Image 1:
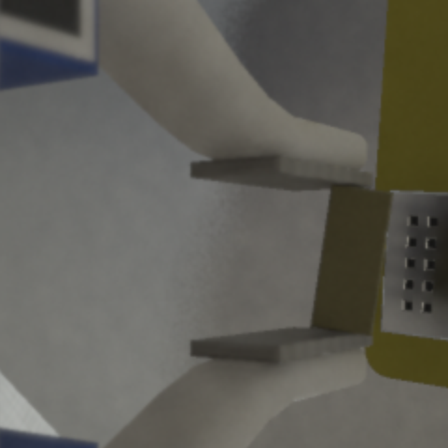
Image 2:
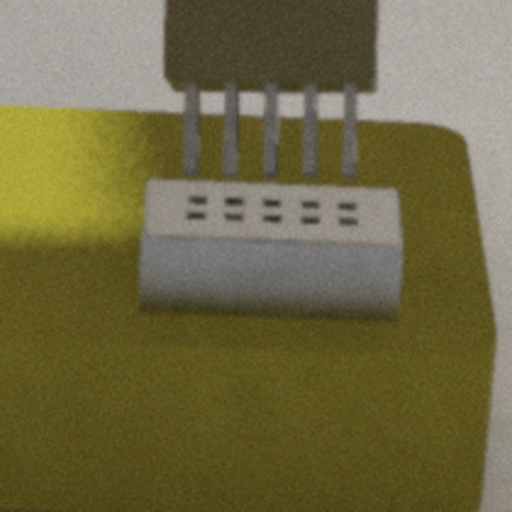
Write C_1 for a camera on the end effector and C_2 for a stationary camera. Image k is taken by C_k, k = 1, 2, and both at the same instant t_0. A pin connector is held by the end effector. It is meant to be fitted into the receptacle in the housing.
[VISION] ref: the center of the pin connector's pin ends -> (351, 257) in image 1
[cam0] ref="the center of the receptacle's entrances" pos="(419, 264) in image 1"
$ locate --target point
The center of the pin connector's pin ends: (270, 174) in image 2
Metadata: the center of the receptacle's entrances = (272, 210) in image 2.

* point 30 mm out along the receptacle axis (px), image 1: (325, 265)
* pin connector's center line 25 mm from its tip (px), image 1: (351, 259)
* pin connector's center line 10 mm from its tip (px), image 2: (272, 61)
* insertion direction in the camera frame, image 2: [-0.05, 0.85, 0.52]
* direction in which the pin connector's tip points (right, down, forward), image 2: [-0.01, 1.00, 0.04]
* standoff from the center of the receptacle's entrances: 7 mm
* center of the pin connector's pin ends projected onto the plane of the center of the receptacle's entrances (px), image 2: (267, 249)
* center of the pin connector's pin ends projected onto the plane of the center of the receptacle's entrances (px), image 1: (372, 257)
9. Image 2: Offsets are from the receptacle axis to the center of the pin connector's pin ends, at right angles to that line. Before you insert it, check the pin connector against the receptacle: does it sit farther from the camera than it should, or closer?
Closer
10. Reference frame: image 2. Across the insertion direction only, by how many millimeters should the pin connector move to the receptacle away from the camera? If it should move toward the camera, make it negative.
+9 mm
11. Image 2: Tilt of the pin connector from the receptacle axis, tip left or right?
right
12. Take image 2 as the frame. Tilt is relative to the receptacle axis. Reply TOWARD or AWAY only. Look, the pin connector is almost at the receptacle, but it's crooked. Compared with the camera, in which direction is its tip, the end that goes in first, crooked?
TOWARD
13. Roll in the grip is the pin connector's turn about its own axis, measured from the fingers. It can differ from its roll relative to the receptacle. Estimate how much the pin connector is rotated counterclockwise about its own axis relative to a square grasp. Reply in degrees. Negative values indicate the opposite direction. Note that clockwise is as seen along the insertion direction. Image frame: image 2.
-8.5
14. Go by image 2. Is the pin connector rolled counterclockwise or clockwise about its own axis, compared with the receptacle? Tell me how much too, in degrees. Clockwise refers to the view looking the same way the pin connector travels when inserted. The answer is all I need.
clockwise, 4.4°
